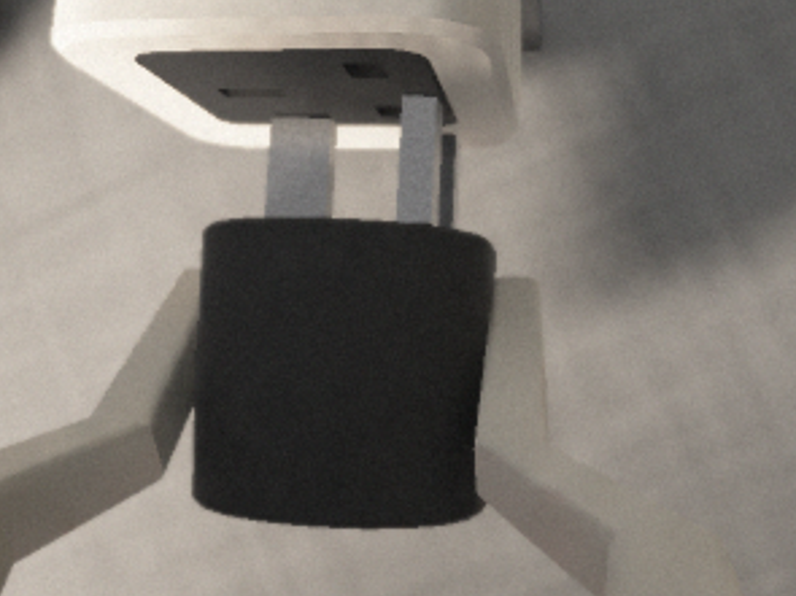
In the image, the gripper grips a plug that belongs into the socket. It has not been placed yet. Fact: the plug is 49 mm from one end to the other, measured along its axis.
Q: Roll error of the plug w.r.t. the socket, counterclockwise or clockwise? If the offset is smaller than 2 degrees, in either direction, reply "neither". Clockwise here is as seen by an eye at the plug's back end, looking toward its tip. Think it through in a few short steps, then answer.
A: Across its tip, its midline runs from [275, 117] to [450, 119]
Matched to the socket, that would run from [275, 117] to [450, 119]
So it's rolled about 0°
Answer: neither
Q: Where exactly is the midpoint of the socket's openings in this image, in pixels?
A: [308, 93]
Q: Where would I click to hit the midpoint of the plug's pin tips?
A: [361, 118]
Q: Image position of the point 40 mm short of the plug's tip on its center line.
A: [346, 432]
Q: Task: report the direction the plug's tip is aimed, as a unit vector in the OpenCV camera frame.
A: [0.03, -0.99, 0.15]
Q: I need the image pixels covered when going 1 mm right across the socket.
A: 7.7
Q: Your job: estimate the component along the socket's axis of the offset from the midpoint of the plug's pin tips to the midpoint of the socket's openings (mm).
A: 2.9 mm
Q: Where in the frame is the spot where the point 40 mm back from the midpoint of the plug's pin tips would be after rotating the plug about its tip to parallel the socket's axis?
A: [350, 432]
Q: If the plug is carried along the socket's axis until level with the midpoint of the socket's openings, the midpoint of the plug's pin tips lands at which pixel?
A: [362, 96]
